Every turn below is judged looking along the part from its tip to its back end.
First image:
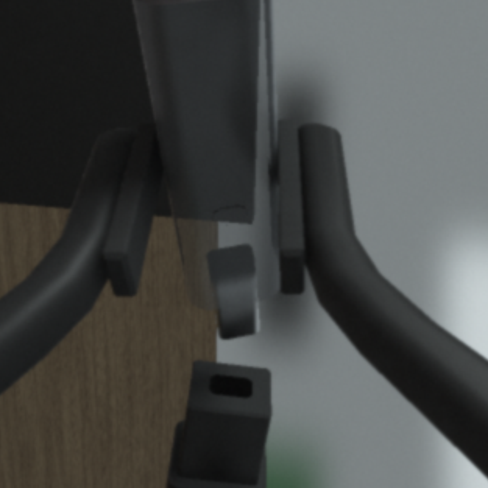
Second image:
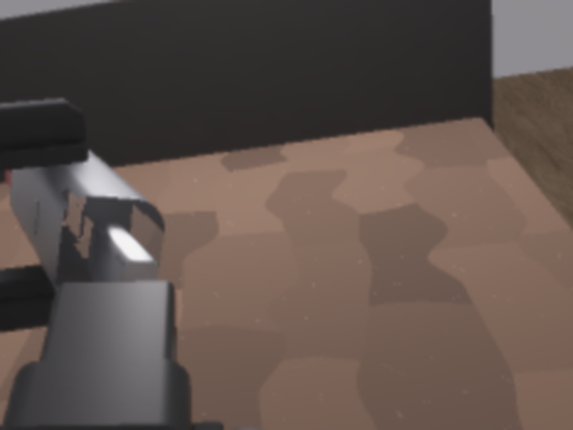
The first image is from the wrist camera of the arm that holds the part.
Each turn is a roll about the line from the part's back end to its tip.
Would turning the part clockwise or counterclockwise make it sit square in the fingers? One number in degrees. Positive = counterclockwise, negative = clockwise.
12
